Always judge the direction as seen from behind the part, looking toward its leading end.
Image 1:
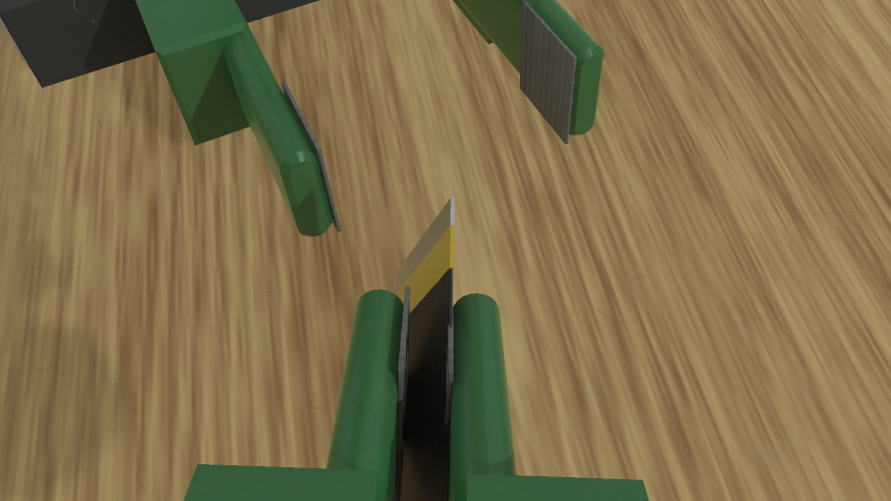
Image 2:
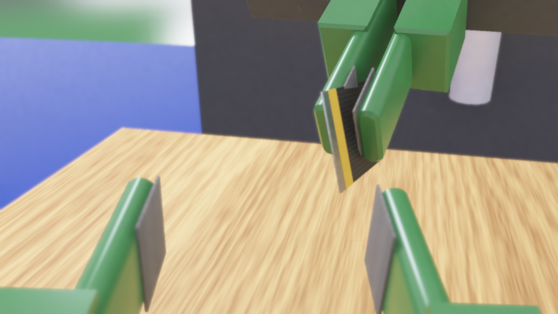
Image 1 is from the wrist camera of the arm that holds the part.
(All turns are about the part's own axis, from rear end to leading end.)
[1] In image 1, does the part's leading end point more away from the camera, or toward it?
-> Away
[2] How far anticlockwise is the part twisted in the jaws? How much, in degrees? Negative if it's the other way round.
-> -17
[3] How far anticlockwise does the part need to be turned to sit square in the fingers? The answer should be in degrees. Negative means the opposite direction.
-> 17
